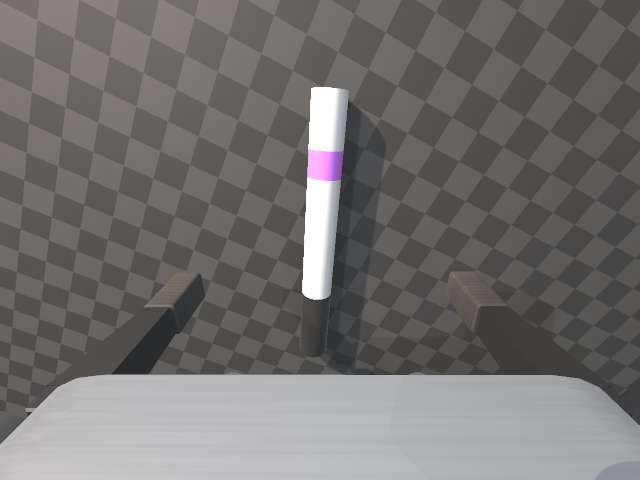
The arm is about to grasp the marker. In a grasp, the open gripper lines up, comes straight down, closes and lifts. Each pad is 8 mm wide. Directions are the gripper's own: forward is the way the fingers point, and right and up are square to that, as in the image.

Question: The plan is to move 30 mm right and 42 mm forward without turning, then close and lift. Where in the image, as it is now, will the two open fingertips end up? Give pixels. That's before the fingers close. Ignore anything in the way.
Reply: [292, 241] and [472, 240]

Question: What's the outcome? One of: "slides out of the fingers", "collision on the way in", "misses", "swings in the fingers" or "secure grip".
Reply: secure grip
